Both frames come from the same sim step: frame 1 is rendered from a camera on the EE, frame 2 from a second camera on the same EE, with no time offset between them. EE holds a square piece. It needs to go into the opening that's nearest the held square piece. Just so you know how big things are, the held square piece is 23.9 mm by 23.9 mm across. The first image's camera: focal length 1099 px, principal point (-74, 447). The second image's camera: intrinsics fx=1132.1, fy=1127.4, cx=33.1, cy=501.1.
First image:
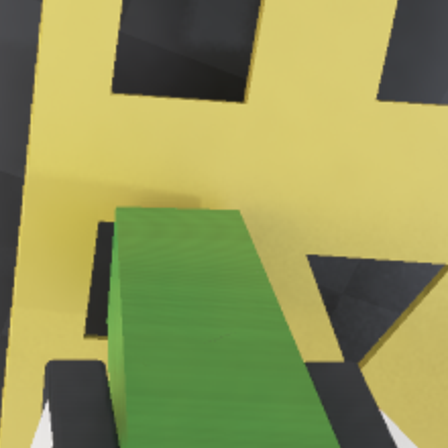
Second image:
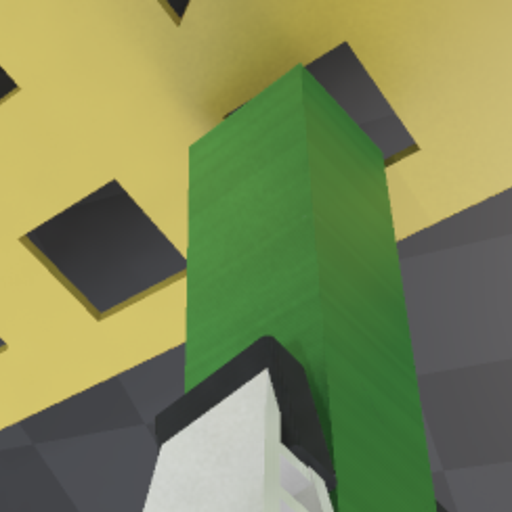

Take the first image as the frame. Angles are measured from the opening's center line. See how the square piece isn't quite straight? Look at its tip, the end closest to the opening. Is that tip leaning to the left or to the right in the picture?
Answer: Right

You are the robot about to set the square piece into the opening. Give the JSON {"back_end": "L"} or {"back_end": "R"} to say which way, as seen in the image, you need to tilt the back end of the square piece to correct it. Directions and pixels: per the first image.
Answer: {"back_end": "R"}

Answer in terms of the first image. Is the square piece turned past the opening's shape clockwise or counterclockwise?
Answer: counterclockwise

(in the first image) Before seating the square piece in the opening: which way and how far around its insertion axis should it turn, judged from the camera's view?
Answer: clockwise 4°

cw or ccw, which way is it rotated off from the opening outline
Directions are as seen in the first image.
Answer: ccw

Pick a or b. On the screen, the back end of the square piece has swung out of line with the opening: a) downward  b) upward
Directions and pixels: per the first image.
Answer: a

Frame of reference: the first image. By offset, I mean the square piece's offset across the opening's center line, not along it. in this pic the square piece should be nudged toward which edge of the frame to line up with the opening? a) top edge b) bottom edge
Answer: b

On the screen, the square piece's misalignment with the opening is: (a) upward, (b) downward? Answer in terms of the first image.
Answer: (a) upward

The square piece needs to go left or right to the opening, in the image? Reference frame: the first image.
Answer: Left
